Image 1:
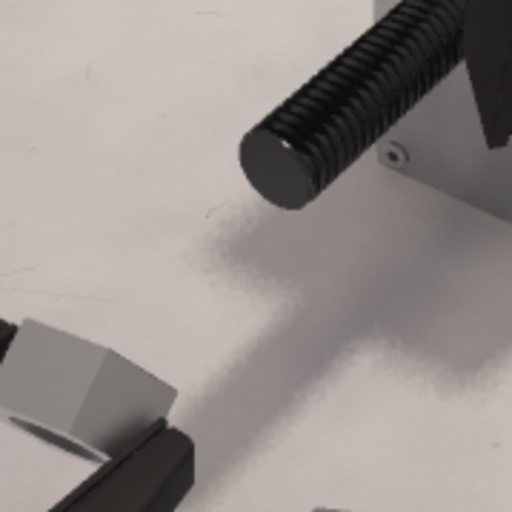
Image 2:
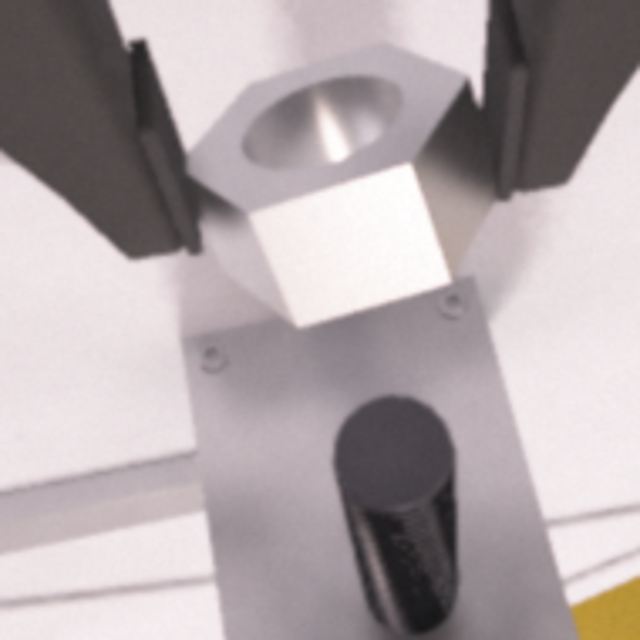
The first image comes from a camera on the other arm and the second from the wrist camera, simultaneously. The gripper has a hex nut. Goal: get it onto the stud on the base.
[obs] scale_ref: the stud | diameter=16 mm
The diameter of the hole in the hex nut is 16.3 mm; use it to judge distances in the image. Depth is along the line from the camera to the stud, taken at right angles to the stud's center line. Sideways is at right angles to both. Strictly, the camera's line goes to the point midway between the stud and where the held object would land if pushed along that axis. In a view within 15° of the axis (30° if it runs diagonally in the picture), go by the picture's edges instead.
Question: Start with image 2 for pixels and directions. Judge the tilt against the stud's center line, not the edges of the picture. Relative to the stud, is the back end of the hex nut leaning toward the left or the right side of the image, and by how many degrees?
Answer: Toward the left side, 11 degrees

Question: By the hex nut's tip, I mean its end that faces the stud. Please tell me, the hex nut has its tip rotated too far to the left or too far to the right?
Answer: Too far to the right.

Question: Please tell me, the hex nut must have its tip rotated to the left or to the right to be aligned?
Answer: To the left.

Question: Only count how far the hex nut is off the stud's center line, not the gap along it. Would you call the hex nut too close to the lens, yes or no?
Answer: No

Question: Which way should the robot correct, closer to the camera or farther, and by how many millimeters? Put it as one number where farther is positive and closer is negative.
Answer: -6.3 mm

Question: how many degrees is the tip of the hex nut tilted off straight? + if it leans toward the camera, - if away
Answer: +26°

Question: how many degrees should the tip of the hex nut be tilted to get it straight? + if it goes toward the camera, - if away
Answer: -26°

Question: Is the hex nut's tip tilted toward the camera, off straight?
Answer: Yes.
